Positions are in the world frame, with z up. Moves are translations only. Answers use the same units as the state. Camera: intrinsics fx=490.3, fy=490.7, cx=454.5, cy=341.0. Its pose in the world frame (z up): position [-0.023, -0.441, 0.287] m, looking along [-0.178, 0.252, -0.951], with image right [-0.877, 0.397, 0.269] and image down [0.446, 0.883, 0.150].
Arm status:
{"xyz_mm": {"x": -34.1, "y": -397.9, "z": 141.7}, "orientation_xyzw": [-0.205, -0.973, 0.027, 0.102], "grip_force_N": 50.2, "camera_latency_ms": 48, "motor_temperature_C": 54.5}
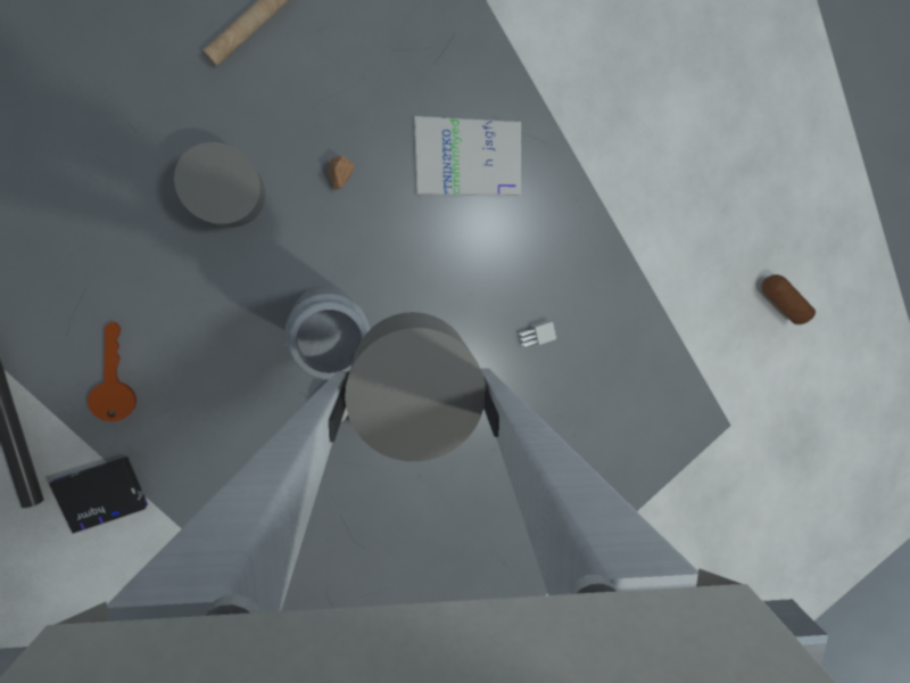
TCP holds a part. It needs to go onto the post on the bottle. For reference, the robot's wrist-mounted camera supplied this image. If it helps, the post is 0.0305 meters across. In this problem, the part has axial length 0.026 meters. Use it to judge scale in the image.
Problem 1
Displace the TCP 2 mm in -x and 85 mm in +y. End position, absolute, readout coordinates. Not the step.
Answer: {"x": -36.1, "y": -312.9, "z": 141.7}

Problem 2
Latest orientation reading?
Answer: [-0.205, -0.973, 0.027, 0.102]
